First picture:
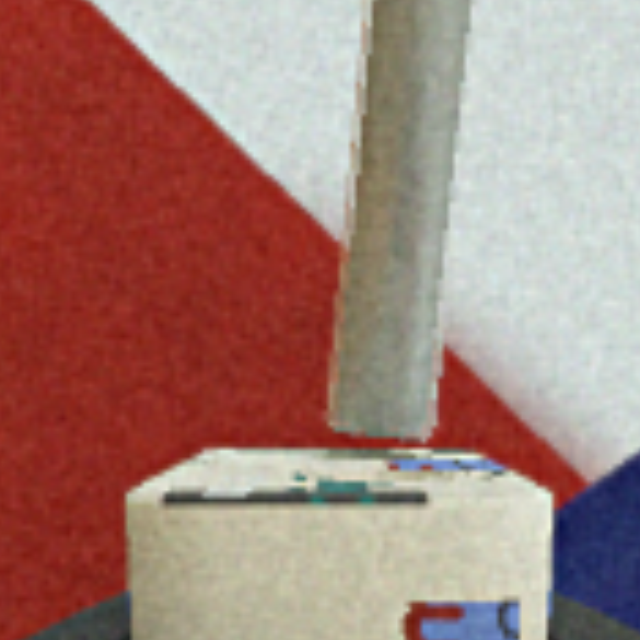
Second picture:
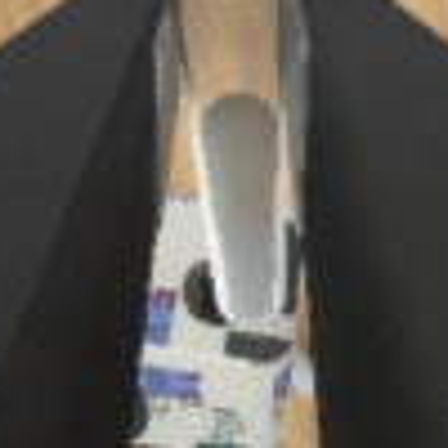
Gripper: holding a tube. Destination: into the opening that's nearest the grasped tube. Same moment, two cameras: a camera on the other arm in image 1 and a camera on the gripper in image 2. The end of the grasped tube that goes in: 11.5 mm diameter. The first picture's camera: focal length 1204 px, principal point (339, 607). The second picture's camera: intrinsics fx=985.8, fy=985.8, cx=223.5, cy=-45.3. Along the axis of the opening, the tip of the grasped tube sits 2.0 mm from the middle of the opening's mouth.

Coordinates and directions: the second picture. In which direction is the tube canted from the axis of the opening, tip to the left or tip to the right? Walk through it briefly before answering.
Tip at (250, 294)
50 mm back along its center line: (240, 152)
If it were straight, that would be at (260, 123)
The difference has a component of 19.4 px to the left
At about 7.61 px/mm, that's 19.4 / 7.61 = 2.5 mm
Its back end leans asin(2.5 / 50) = 3° that way, so its tip points to the right
Answer: Right
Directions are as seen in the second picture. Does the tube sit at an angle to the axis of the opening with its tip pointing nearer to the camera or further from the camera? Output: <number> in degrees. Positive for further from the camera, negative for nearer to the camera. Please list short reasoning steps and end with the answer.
If it were straight, the tube would be seen about 26° from end-on
It's seen about 21° from end-on
Its back end leans 26 - 21 = 5° nearer to the camera, so its tip points further from the camera
Answer: 5
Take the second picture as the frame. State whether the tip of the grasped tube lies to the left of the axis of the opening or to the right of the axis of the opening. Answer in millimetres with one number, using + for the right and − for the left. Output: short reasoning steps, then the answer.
Tip at (250, 294), opening at (218, 289)
Gap along the axis ≈ 2.0 mm
Pushed straight in, it lands at (250, 300)
Its miss has a component of 31.9 px to the right
Scale that way ≈ 5.84 px/mm
Offset = 31.9 / 5.84 = 5.5 mm
Answer: 5.5
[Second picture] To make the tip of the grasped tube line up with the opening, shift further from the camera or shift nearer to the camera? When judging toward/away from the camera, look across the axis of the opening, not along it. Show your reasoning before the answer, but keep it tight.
The second picture: tip at (250, 294), opening at (218, 289)
The first picture: tip at (378, 433), opening at (370, 455)
Let g be the gap along the axis, d the offset away from the second picture's camera, and s the offset to the right in the second picture
s ≈ 5.5 mm
In the second picture it looks -0.8 mm out along the axis: 0.43 g + 0.9 d - 0.03 s = -0.8
In the first picture it looks 2.3 mm out along the axis: 1.0 g - 0.01 d + 0.06 s = 2.3
Solving: g = 2.0 mm, d = -1.6 mm
Answer: Further
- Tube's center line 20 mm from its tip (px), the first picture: (398, 239)
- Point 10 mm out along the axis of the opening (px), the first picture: (370, 355)
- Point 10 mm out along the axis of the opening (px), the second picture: (218, 262)
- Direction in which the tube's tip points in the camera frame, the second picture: [0.05, 0.64, 0.77]
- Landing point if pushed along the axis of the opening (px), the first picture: (378, 452)
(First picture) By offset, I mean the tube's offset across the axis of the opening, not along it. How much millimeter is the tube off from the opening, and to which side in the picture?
0.9 mm to the right
